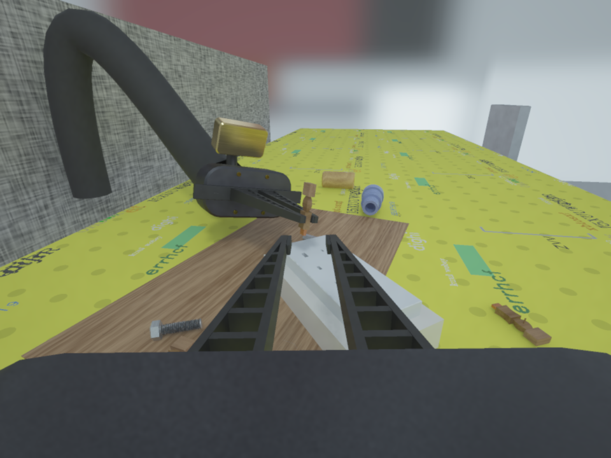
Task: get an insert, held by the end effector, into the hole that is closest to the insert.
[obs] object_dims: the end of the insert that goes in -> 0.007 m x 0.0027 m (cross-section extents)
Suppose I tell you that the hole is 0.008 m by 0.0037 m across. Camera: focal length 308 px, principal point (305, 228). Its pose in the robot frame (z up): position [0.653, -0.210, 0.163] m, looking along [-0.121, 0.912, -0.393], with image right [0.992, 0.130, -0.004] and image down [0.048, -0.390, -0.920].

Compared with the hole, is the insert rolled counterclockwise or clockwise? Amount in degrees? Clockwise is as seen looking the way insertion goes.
Unclear from this view: probably between 37.0 degrees clockwise and 19.0 degrees counterclockwise. I'd look again from closer, or from another side.
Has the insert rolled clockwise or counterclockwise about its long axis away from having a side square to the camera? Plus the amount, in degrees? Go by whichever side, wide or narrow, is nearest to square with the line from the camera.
Unclear from this view: probably between 6.0 degrees counterclockwise and 62.0 degrees counterclockwise. A closer look or another angle would help.
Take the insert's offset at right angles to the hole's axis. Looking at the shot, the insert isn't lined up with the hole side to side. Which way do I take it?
Right
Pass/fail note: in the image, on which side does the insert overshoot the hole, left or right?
Left
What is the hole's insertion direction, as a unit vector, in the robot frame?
[0.00, 0.00, -1.00]
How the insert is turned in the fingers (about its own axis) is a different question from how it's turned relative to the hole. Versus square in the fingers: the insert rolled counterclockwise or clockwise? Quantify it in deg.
Can't tell exactly from this view: probably between 35.0 degrees clockwise and 21.0 degrees counterclockwise. I'd look again from closer, or from another side.
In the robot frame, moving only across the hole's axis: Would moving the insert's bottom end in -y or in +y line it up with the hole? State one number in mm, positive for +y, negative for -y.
2
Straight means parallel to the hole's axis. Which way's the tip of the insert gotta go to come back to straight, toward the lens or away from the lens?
Away
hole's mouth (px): (304, 255)
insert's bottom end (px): (302, 234)
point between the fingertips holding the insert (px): (309, 219)
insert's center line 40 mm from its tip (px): (309, 187)
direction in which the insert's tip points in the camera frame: [-0.14, 0.96, 0.22]
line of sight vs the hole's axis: 62.0 degrees
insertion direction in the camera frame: [0.00, 0.92, 0.39]
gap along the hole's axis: 20 mm
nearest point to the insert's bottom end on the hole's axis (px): (304, 233)
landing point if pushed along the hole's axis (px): (303, 255)
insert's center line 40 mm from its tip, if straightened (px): (302, 188)
